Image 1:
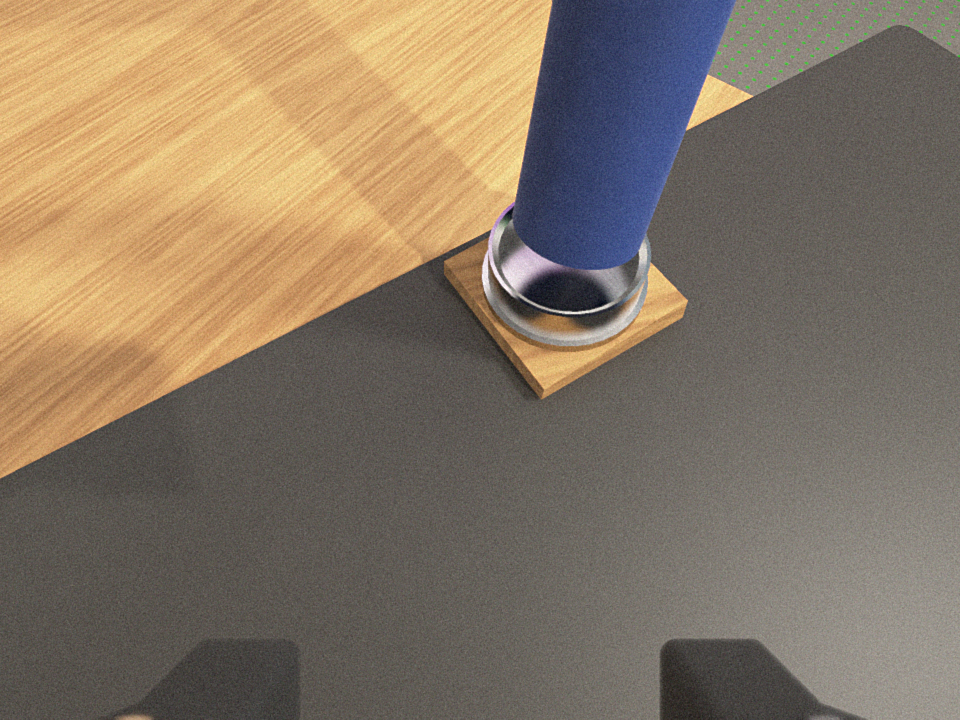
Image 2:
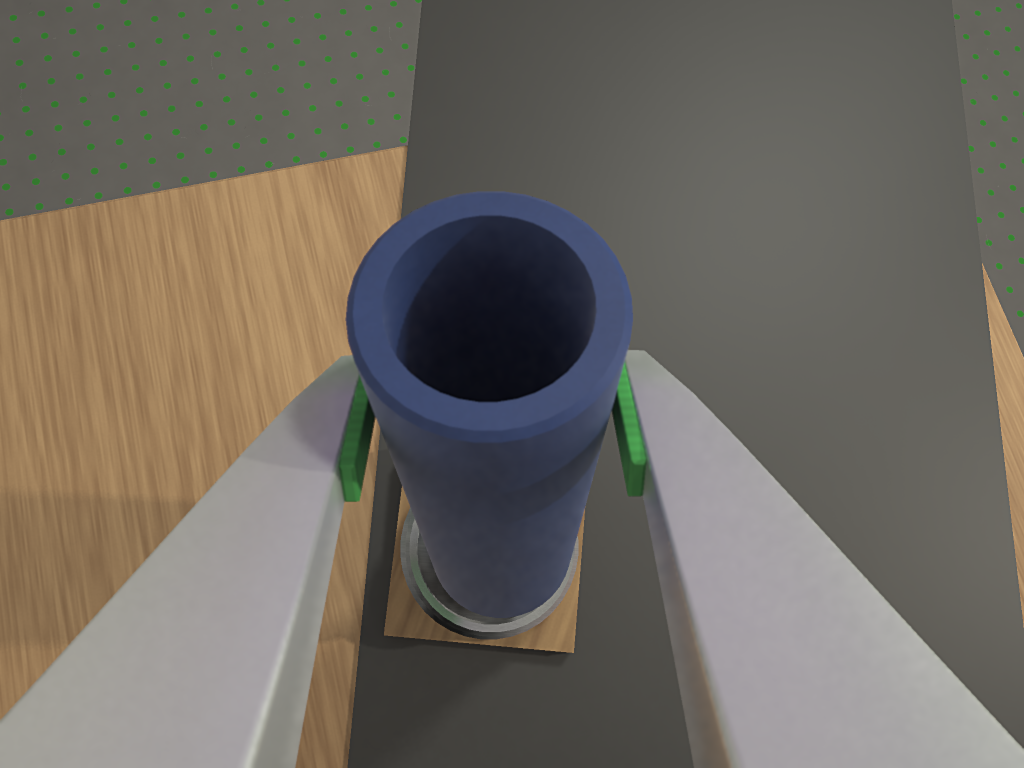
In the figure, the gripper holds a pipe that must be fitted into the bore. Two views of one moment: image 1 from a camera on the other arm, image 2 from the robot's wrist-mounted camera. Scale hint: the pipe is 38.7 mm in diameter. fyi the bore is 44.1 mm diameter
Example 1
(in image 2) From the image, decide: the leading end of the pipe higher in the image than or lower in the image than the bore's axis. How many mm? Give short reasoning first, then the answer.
Leading end at (501, 546), bore at (492, 546)
Gap along the axis ≈ 12.8 mm
Pushed straight in, it lands at (498, 547)
Its miss has a component of 0.3 px toward the bottom of the picture
Scale that way ≈ 3.5 px/mm
Offset = 0.3 / 3.5 = 0.1 mm
Final answer: Lower, 0.1 mm
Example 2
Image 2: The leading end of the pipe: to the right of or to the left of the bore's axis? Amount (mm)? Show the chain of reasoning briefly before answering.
Leading end at (501, 546), bore at (492, 546)
Gap along the axis ≈ 12.8 mm
Pushed straight in, it lands at (498, 547)
Its miss has a component of 5.7 px to the right
Scale that way ≈ 3.43 px/mm
Offset = 5.7 / 3.43 = 1.7 mm
Final answer: Right, 1.7 mm
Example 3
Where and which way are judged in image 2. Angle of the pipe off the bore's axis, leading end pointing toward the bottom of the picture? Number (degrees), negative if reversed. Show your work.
Leading end at (501, 546)
50 mm back along its center line: (498, 492)
If it were straight, that would be at (517, 543)
The difference has a component of 51.2 px toward the top of the picture
At about 4.56 px/mm, that's 51.2 / 4.56 = 11.2 mm
Its back end leans asin(11.2 / 50) = 13° that way, so its leading end points toward the bottom of the picture
Final answer: 13
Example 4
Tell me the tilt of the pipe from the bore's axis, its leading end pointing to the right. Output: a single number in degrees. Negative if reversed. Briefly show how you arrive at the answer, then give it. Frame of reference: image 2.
Leading end at (501, 546)
50 mm back along its center line: (498, 492)
If it were straight, that would be at (517, 543)
The difference has a component of 18.4 px to the left
At about 4.5 px/mm, that's 18.4 / 4.5 = 4.1 mm
Its back end leans asin(4.1 / 50) = 5° that way, so its leading end points to the right
Final answer: 5
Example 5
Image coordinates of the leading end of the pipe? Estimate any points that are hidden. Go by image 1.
(577, 224)
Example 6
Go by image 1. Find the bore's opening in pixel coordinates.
(569, 248)
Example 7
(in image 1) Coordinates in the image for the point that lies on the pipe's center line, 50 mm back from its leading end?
(625, 56)
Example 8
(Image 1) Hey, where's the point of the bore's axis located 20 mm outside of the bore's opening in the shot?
(576, 204)
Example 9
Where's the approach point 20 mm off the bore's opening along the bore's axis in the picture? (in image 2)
(497, 545)
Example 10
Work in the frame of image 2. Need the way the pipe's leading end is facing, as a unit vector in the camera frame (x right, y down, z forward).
[0.00, 0.41, 0.91]
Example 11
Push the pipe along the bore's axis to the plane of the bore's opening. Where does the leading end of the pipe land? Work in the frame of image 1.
(572, 251)
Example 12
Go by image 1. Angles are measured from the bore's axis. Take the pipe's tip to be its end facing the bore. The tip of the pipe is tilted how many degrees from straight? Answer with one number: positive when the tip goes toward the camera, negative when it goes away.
+13°
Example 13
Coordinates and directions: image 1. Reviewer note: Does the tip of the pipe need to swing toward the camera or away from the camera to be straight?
The tip needs to swing 13° away from the camera.
